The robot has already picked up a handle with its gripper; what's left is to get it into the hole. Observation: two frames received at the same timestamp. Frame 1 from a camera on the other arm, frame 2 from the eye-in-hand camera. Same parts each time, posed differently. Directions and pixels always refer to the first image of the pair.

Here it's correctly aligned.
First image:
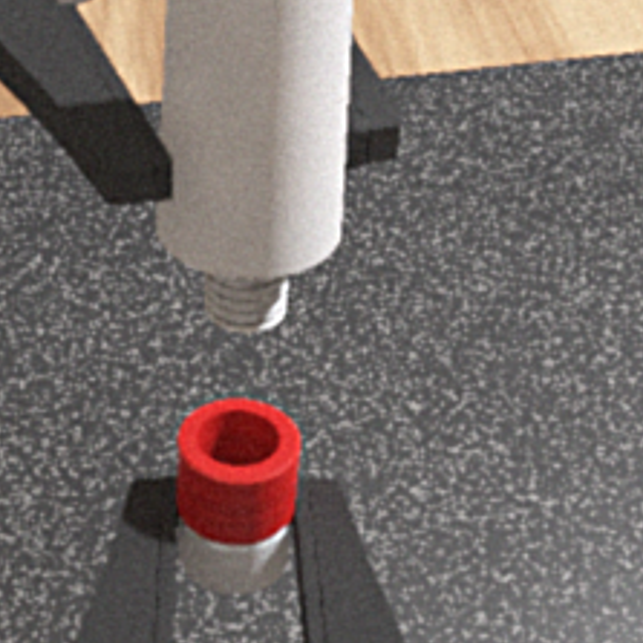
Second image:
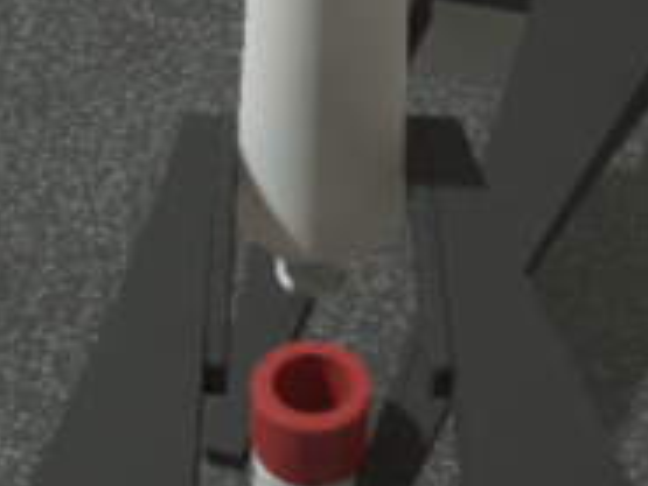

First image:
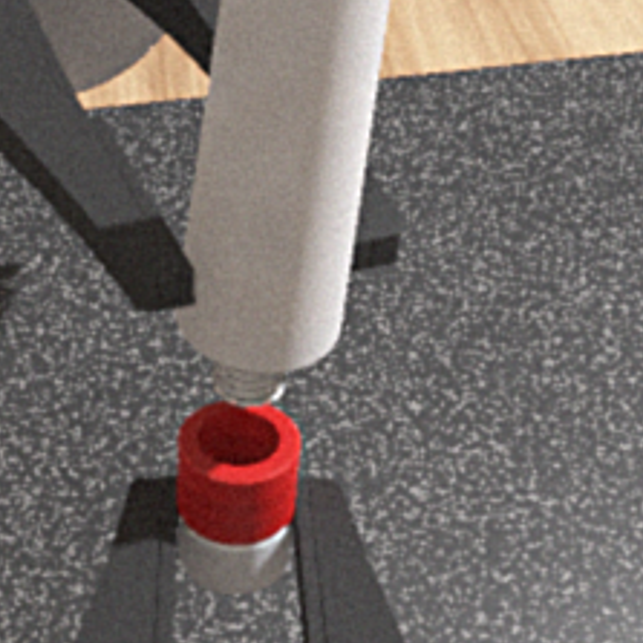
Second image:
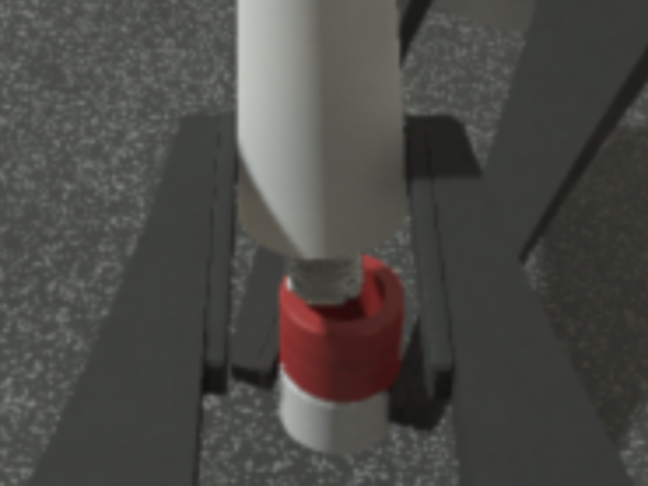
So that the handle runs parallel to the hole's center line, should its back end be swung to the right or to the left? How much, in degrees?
left, 4 degrees
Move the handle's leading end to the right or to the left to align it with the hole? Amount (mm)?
left, 0.8 mm
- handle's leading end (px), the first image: (247, 383)
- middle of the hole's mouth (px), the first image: (238, 437)
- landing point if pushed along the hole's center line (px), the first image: (246, 413)
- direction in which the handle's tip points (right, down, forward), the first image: [-0.07, 0.64, 0.76]

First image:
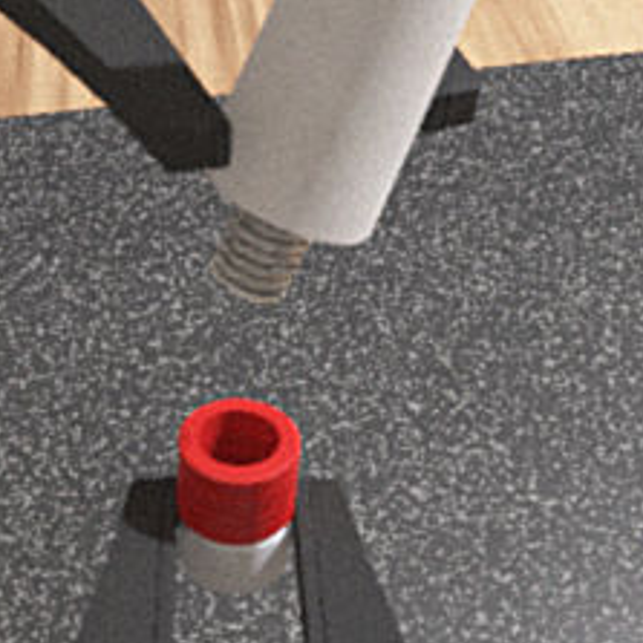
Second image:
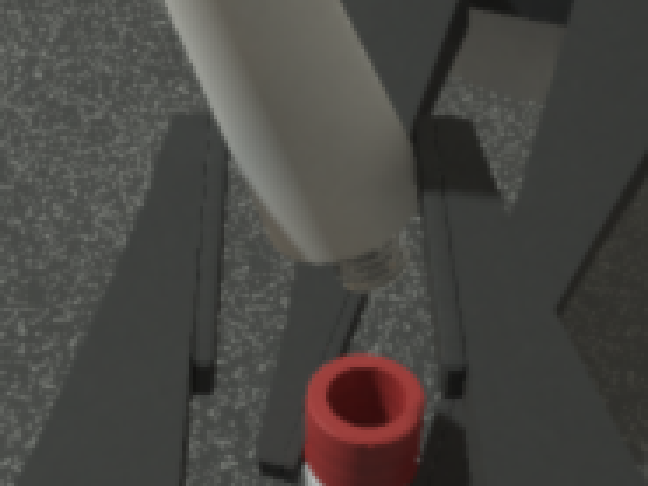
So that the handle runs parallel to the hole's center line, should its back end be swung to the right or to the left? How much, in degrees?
left, 20 degrees
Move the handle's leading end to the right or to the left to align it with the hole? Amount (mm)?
left, 0.1 mm
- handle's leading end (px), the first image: (246, 281)
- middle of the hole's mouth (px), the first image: (238, 437)
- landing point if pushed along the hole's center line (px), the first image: (239, 437)
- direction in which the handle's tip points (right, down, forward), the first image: [-0.36, 0.73, 0.58]

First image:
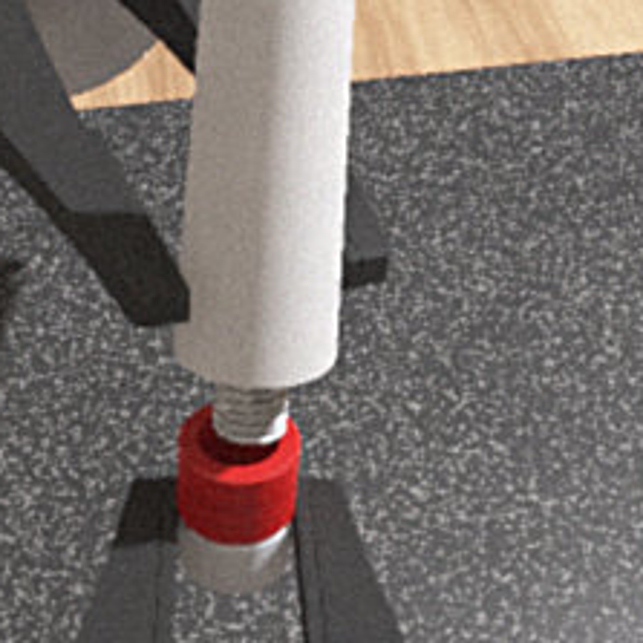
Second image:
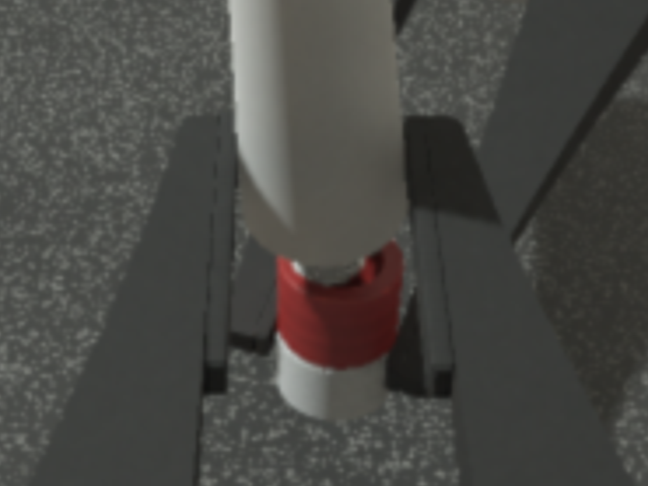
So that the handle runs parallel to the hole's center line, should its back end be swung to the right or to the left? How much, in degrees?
left, 1 degree
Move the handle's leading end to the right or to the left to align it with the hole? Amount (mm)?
left, 1.3 mm
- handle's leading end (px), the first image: (249, 426)
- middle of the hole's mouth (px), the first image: (238, 437)
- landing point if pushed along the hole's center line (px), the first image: (248, 431)
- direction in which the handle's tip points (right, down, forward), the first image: [-0.03, 0.82, 0.58]

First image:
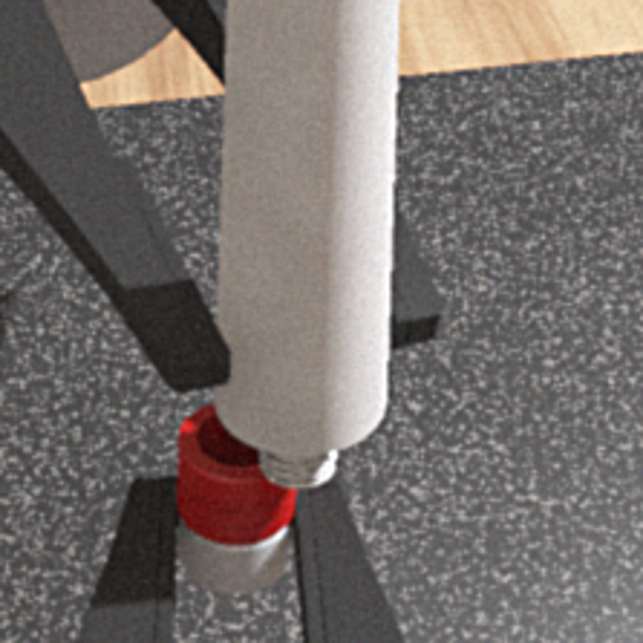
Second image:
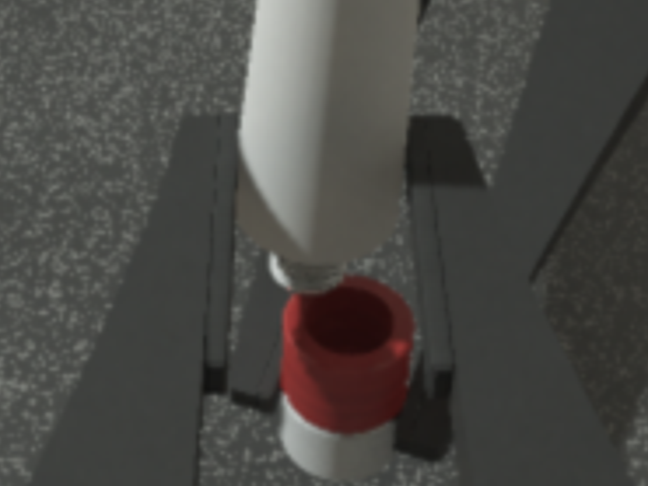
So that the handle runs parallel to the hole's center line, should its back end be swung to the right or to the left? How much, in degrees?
right, 3 degrees
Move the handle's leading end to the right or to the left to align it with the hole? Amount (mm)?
left, 8.0 mm
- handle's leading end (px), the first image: (297, 463)
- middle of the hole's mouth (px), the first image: (238, 437)
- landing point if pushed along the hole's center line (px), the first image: (296, 469)
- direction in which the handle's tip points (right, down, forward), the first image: [0.05, 0.68, 0.73]
